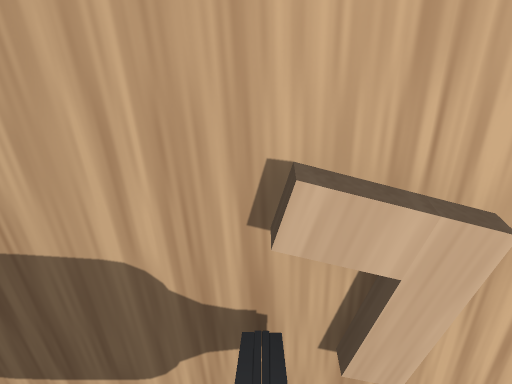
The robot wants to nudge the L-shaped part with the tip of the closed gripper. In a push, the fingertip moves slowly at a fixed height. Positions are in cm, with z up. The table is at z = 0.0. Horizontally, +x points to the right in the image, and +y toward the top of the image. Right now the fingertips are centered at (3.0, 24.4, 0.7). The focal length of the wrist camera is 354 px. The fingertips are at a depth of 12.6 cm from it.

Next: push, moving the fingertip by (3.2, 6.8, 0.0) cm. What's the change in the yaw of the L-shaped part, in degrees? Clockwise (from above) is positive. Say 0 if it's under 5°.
46
